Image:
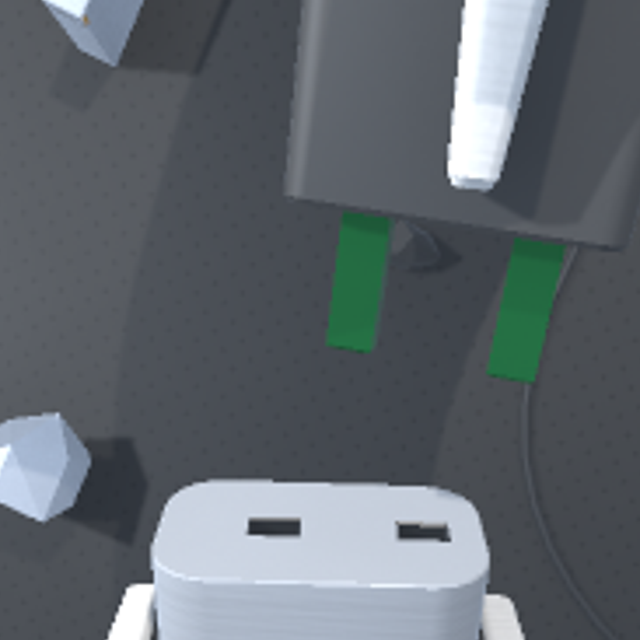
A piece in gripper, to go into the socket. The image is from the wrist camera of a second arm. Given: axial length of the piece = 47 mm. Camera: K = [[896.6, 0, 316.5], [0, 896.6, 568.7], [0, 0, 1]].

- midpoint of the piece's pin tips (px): (429, 362)
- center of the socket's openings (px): (348, 528)
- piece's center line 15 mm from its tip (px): (450, 247)
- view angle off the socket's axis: 60°
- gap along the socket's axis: 24.7 mm
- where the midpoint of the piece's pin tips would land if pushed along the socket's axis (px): (414, 520)
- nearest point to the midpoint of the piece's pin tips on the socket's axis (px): (356, 368)
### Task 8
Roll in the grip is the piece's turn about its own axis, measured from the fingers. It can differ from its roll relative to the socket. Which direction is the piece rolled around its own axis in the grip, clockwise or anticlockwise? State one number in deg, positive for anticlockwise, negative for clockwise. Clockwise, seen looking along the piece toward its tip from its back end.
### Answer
-15
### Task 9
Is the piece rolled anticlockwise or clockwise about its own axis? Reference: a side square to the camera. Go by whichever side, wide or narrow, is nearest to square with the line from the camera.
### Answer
clockwise
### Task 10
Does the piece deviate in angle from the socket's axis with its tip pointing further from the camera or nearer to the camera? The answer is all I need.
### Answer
nearer
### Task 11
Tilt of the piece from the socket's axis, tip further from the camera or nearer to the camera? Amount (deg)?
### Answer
6° nearer
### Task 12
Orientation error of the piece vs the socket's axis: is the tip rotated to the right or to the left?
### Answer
left
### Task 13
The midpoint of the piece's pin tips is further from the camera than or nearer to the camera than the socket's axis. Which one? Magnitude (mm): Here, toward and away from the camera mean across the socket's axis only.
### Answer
3.7 mm further
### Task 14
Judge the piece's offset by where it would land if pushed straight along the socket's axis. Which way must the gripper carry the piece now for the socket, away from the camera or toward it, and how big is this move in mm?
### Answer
Toward the camera, 3.7 mm.
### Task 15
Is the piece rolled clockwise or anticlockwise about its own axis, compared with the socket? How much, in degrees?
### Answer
14° clockwise
